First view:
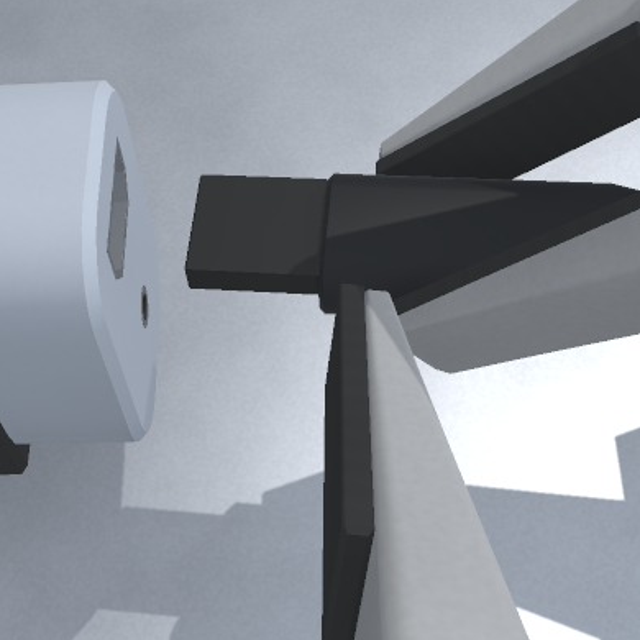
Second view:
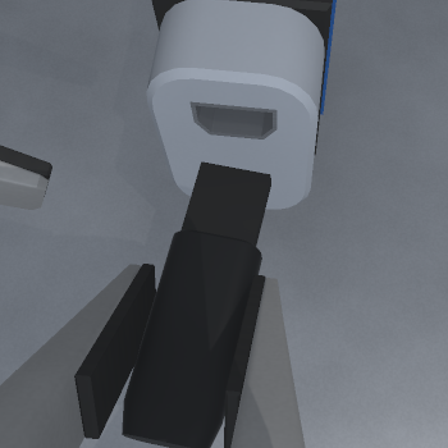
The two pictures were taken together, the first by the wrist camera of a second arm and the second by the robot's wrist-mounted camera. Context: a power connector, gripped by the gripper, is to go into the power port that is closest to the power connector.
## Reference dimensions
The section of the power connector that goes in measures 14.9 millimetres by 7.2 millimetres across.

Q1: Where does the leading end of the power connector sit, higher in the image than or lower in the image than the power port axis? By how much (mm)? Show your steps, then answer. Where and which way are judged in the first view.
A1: Tip at (195, 237), power port at (118, 216)
Gap along the axis ≈ 8.8 mm
Pushed straight in, it lands at (128, 239)
Its miss has a component of 23.6 px down in the image
Scale that way ≈ 7.92 px/mm
Offset = 23.6 / 7.92 = 3.0 mm
Answer: Lower, 3.0 mm
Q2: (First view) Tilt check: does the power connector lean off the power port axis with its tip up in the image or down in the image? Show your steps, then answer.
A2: Tip at (195, 237)
30 mm back along its center line: (430, 247)
If it were straight, that would be at (429, 229)
The difference has a component of 17.9 px down in the image
At about 7.95 px/mm, that's 17.9 / 7.95 = 2.3 mm
Its tail end leans asin(2.3 / 30) = 4° that way, so its tip points up in the image
Answer: Up
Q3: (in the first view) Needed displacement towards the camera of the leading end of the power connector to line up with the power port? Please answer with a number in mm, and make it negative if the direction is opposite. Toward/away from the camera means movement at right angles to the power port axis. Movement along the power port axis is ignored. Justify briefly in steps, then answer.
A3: The first view: tip at (195, 237), power port at (118, 216)
The second view: tip at (237, 177), power port at (235, 122)
Let g be the gap along the axis, d the offset away from the first view's camera, and s the offset downward in the first view
s ≈ 3.0 mm
In the first view it looks 9.8 mm out along the axis: 0.98 g + 0.18 d = 9.8
In the second view it looks 2.2 mm across the axis (right is positive): 0.72 d - 0.69 s = 2.2
Solving: g = 8.9 mm, d = 5.9 mm
Answer: 5.9
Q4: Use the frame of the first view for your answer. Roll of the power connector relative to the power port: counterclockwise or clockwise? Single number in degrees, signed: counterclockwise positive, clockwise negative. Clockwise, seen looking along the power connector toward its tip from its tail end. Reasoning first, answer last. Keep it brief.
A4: Across its tip, its midline runs from (187, 285) to (203, 191)
Matched to the power port, that would run from (187, 285) to (203, 191)
So it's rolled about 0°
Answer: 0
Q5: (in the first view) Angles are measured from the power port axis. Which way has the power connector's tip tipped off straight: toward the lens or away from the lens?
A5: Away from the lens, by 4°.
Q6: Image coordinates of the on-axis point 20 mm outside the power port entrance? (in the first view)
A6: (279, 210)
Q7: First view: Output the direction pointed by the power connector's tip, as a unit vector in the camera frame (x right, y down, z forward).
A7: [-0.99, -0.06, 0.14]
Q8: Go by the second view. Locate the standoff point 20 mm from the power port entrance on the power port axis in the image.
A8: (222, 206)
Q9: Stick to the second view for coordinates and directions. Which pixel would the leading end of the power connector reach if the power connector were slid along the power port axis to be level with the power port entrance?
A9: (242, 142)
